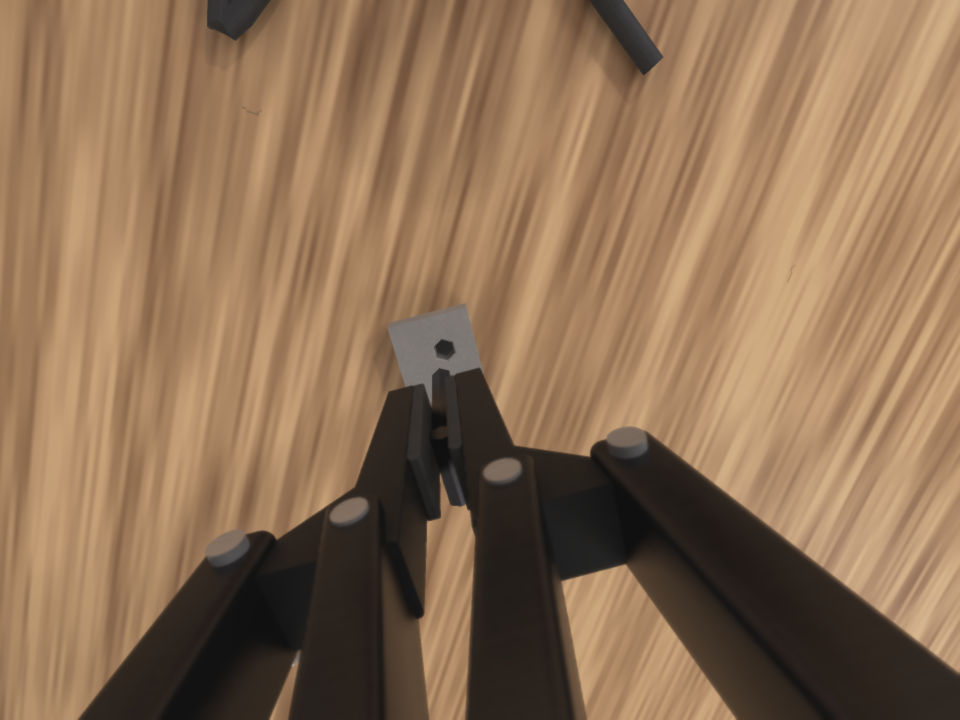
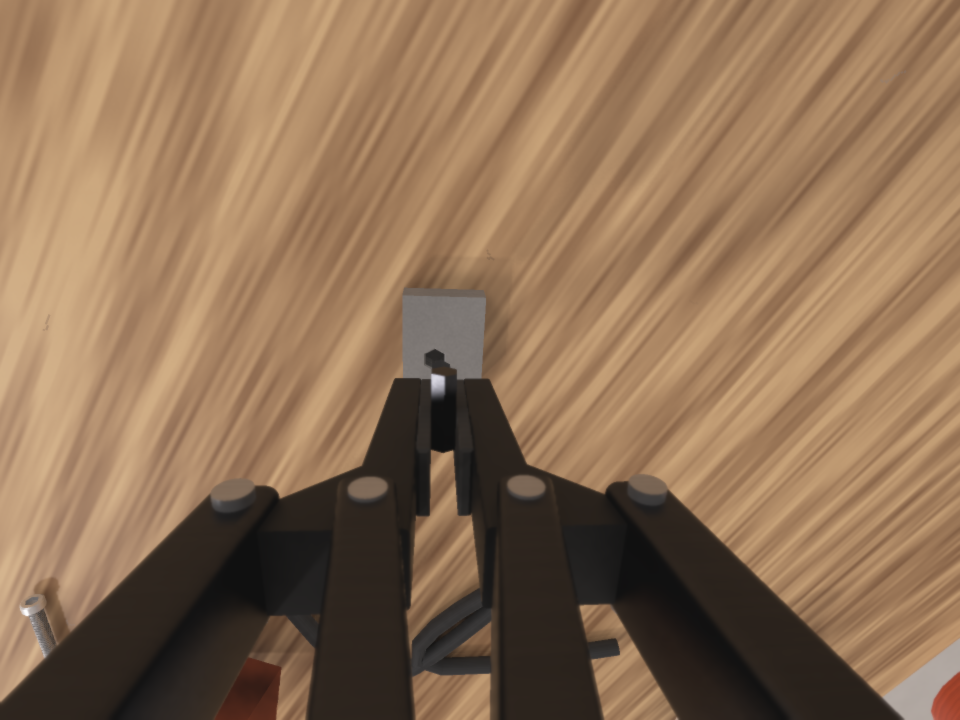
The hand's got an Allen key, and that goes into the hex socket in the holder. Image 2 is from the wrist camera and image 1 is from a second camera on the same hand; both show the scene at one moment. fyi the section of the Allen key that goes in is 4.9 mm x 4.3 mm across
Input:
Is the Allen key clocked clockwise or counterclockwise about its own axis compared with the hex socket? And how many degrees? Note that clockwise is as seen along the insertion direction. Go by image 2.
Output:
0 degrees
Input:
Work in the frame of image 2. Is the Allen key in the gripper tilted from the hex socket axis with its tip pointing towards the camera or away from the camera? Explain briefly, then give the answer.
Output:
Tip at [440, 368]
30 mm back along its center line: [442, 424]
If it were straight, that would be at [443, 434]
The difference has a component of 10.1 px towards the camera
At about 4.67 px/mm, that's 10.1 / 4.67 = 2.2 mm
Its back end leans asin(2.2 / 30) = 4° that way, so its tip points away from the camera
So: Away
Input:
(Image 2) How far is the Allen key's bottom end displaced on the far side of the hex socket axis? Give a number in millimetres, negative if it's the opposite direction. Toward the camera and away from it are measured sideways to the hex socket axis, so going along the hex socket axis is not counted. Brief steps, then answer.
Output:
Image 2: tip at [440, 368], hex socket at [434, 359]
Image 1: tip at [442, 376], hex socket at [444, 350]
Let g be the gap along the axis, d the offset away from image 2's camera, and s the offset to the right in image 2
s ≈ 1.5 mm
In image 2 it looks 2.2 mm out along the axis: 0.39 g + 0.92 d - 0.01 s = 2.2
In image 1 it looks 6.5 mm out along the axis: 0.24 g - 0.92 d + 0.3 s = 6.5
Solving: g = 13.1 mm, d = -3.2 mm
So: -3.2
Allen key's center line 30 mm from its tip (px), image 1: [444, 434]
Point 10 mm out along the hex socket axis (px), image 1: [444, 360]
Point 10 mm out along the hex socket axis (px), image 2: [435, 375]
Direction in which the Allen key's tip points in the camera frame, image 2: [-0.08, -0.33, 0.94]
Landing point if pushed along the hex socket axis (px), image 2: [440, 348]
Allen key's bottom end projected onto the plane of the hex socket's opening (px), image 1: [442, 362]
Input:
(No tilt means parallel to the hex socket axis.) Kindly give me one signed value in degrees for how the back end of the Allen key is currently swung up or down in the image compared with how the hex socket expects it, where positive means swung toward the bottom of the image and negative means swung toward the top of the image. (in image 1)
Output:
+4°
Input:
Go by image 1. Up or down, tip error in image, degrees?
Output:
Up 4°
